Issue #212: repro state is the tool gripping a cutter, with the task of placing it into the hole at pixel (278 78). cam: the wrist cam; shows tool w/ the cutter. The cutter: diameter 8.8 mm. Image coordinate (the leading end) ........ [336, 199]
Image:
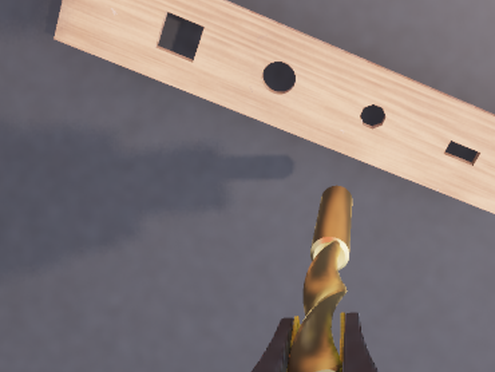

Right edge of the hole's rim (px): [295, 81]
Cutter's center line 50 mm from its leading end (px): [324, 298]
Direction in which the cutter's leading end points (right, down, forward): [0.05, -0.28, 0.96]
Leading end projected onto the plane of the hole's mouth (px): [337, 182]

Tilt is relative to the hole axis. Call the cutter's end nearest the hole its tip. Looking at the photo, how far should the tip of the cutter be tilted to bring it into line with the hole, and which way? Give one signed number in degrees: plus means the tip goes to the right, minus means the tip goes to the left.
-3°

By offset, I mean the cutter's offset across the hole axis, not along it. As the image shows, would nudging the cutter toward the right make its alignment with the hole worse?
Yes

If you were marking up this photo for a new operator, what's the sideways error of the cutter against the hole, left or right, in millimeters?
Right, 21.5 mm

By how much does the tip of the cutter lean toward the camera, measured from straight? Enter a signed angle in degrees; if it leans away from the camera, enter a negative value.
-6°

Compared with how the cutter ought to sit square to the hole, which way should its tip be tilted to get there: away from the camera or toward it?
Toward it

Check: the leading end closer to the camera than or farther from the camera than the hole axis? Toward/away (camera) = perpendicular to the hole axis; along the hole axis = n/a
Farther

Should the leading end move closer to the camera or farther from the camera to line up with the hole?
Closer
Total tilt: 7 degrees
